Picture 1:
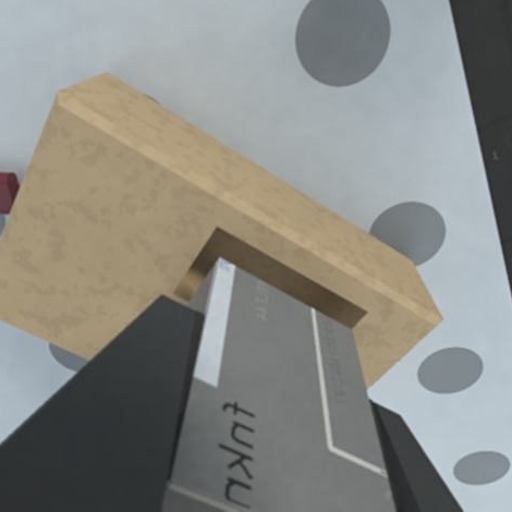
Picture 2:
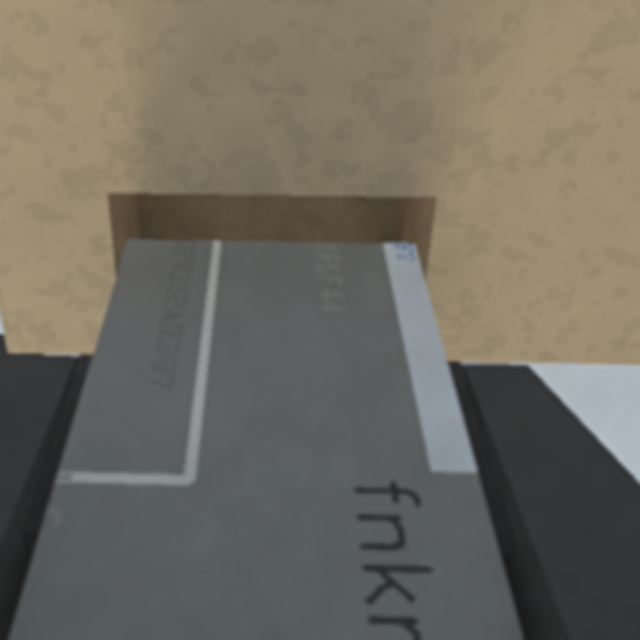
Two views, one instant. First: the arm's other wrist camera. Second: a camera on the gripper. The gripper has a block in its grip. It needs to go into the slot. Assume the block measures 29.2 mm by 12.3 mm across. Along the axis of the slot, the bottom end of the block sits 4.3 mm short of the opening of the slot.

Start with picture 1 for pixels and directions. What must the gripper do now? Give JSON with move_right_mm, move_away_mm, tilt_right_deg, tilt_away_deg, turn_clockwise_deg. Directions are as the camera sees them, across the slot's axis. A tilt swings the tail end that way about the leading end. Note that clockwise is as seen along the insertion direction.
{"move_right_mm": 0.0, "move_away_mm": 0.0, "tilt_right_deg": 0, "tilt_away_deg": 0, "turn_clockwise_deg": 0}
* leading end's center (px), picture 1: (270, 316)
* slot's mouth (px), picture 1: (270, 302)
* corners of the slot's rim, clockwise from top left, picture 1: (216, 226), (368, 311), (315, 366), (172, 293)
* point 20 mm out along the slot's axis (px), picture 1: (269, 379)
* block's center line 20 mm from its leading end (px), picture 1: (269, 402)
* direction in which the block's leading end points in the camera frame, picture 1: [0.03, -0.47, 0.88]
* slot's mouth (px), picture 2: (270, 263)
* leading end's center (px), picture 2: (269, 288)
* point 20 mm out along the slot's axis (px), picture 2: (268, 400)
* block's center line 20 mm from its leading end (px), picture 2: (267, 440)
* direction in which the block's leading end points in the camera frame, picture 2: [0.03, -0.47, 0.88]
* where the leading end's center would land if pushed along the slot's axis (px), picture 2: (270, 263)
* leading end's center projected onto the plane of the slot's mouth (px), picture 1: (270, 302)

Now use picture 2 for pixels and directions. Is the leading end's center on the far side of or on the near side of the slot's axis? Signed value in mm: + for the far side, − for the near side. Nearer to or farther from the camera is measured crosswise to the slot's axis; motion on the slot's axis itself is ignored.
0.0

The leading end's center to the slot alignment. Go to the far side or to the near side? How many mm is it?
0.0 mm
